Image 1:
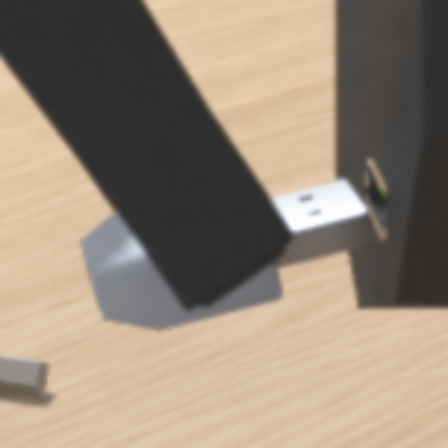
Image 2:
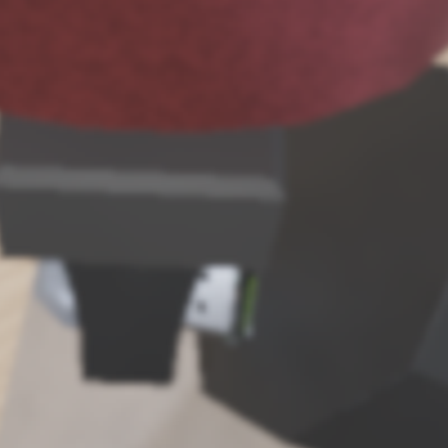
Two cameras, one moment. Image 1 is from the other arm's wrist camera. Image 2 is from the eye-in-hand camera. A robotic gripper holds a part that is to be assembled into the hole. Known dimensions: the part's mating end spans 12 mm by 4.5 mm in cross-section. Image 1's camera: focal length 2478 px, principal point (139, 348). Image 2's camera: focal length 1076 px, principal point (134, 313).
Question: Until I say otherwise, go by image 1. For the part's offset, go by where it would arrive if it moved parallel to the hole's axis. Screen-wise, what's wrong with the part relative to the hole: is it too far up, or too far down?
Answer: It's too far down on the screen.
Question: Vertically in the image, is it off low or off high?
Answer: Low
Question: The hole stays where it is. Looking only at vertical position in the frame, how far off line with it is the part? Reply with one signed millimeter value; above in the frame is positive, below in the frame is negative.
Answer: -1.5 mm
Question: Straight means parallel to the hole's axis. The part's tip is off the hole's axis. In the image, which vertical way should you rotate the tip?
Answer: Down
